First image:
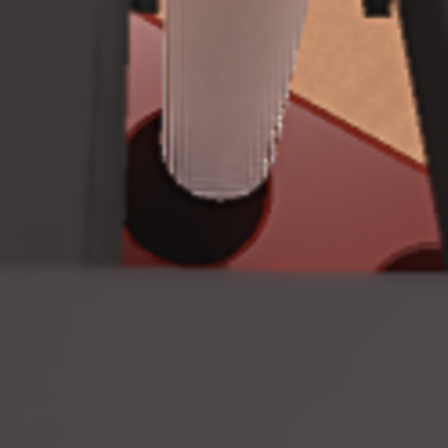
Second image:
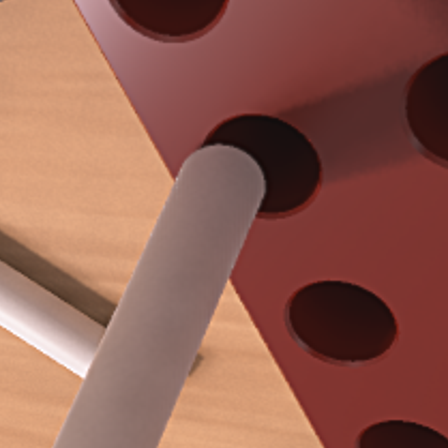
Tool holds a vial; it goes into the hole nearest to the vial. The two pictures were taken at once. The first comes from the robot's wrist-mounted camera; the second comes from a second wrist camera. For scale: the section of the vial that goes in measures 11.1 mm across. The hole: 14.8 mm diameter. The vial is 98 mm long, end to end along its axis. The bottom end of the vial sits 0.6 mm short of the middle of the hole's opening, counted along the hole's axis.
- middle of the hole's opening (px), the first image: (190, 186)
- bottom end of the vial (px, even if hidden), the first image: (218, 144)
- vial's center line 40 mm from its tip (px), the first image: (233, 22)
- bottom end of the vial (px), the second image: (224, 176)
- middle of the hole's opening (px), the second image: (260, 168)
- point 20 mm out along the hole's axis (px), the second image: (199, 276)
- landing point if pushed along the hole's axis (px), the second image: (226, 173)
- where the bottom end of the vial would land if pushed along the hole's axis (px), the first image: (218, 145)
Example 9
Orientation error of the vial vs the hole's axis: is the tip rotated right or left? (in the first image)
right
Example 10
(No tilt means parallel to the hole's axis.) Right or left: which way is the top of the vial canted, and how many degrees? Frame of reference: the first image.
Left, 5 degrees
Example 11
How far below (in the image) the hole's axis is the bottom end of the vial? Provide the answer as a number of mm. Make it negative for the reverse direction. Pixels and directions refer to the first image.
-4
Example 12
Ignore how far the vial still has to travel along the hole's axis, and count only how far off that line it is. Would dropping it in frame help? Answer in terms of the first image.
Yes
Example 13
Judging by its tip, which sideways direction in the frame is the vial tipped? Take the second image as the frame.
Left
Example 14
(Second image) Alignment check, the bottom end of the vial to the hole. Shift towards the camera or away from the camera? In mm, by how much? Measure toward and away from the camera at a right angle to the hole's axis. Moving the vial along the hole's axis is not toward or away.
towards, 3 mm
